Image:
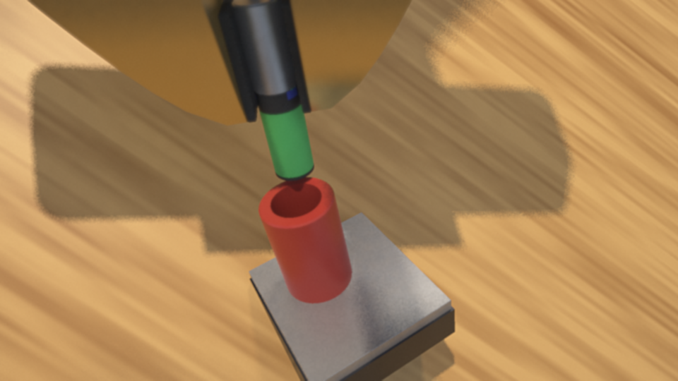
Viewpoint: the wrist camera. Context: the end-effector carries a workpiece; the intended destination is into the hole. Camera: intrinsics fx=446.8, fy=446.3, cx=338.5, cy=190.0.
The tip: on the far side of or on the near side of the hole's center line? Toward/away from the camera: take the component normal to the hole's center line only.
Far side
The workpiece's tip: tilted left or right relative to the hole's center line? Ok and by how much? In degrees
3 deg left
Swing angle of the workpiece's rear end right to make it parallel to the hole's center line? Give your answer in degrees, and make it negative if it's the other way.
-3
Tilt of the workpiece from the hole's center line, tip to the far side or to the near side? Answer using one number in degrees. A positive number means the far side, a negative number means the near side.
0
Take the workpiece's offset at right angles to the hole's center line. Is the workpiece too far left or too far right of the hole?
right
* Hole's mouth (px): (296, 200)
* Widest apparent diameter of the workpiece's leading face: 38 px
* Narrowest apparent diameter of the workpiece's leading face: 21 px
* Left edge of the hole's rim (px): (270, 207)
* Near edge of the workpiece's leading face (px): (298, 180)
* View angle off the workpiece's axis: 56 deg
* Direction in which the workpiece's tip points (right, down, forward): [0.12, 0.78, 0.61]
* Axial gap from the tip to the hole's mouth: 1.7 mm
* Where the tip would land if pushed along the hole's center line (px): (296, 175)
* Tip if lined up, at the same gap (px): (294, 194)
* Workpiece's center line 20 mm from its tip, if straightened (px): (275, 103)
